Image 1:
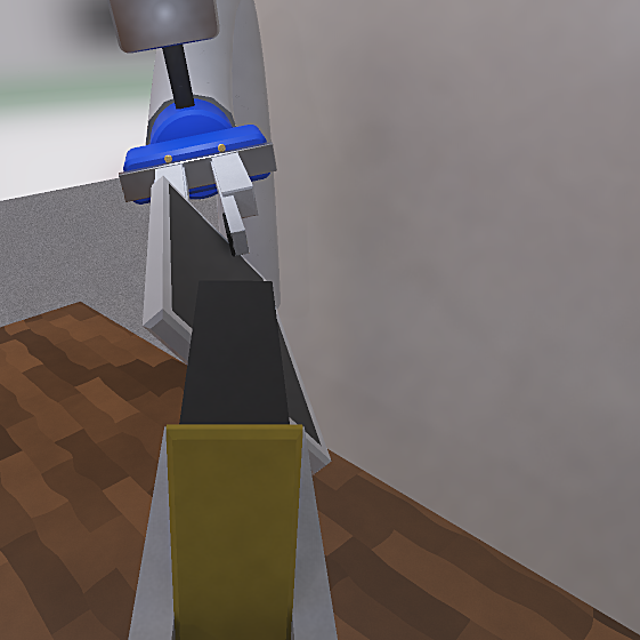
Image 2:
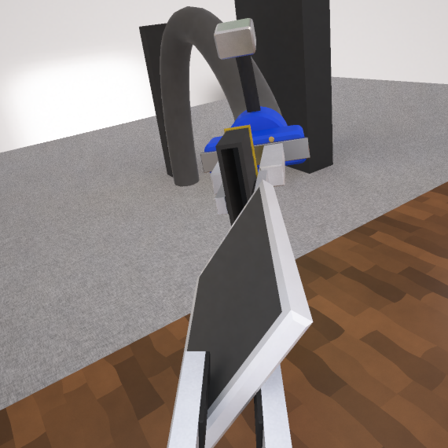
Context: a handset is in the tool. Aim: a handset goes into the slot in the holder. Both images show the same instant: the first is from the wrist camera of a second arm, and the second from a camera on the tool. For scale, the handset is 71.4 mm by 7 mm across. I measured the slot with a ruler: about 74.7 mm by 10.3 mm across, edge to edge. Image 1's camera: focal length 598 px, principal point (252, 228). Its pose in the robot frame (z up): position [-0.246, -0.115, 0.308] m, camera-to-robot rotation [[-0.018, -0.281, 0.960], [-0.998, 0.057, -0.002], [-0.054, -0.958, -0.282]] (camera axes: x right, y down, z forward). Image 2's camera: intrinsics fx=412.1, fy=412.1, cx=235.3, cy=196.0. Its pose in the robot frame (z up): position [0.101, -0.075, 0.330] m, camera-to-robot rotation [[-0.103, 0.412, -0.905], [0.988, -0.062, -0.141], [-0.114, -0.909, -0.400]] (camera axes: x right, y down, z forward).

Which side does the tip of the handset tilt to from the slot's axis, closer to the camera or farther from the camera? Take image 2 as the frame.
Farther
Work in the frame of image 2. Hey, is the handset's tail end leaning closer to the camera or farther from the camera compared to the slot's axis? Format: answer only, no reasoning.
Closer
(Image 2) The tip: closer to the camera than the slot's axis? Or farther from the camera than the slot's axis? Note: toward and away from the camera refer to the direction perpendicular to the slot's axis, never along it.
Farther
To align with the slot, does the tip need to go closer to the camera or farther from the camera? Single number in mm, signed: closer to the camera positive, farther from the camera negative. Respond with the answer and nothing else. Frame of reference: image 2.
7.4
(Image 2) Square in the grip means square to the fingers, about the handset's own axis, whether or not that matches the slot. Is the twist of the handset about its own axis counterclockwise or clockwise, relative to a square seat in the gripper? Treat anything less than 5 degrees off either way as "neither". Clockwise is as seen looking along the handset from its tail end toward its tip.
Clockwise
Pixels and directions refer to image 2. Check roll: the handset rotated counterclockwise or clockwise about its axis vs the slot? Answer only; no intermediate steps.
Clockwise
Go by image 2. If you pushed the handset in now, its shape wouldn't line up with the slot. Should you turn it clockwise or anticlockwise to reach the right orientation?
Turn it anticlockwise.
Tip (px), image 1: (244, 401)
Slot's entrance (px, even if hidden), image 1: (234, 434)
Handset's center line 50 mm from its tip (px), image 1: (226, 312)
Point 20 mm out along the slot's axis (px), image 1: (234, 383)
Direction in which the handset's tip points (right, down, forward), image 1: [0.14, 0.36, -0.92]
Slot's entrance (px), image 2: (240, 207)
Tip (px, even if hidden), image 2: (233, 233)
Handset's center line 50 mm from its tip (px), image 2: (233, 277)
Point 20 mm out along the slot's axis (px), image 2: (236, 220)
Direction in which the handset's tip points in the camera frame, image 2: [0.00, -0.32, 0.95]
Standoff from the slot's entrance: 21.4 mm
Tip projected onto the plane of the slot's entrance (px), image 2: (237, 218)
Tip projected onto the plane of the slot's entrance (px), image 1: (245, 458)
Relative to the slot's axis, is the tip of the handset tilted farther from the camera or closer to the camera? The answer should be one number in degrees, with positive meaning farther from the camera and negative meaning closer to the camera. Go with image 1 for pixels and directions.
0
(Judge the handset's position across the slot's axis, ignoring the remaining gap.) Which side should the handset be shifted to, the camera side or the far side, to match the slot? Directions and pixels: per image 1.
The camera side, 6.9 mm.
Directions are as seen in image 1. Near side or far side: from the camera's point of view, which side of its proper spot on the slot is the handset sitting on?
Far side
